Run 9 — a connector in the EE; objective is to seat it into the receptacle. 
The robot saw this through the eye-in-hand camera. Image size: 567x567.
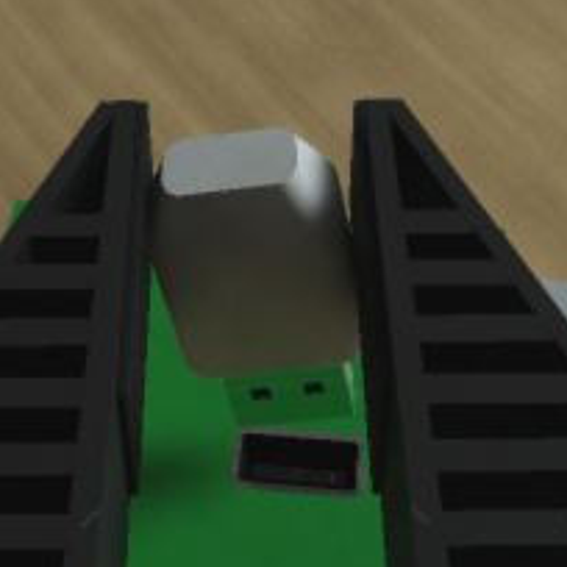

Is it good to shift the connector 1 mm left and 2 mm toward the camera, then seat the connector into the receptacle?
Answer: No. Tilt the connector's tail end 5° right and 3° toward the camera, pivoting on its tip. Roll it 7° clockwise, as seen from its tail end. Then make that move, and push it straight in.
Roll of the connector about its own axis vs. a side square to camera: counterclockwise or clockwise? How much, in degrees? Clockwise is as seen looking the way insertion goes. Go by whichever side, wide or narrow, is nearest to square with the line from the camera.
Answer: 14° clockwise
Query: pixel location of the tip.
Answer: (296, 401)
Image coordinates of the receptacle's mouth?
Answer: (298, 461)
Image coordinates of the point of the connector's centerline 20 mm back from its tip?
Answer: (262, 278)
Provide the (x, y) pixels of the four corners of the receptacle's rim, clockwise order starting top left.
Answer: (243, 432), (358, 442), (356, 491), (237, 480)
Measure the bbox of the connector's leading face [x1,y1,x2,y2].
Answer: [238, 373, 355, 430]
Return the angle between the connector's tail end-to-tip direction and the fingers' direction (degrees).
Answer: 94
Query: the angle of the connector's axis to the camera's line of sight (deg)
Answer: 32
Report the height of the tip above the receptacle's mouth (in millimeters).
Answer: 7
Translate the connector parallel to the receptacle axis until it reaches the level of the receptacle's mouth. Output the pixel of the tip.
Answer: (300, 440)
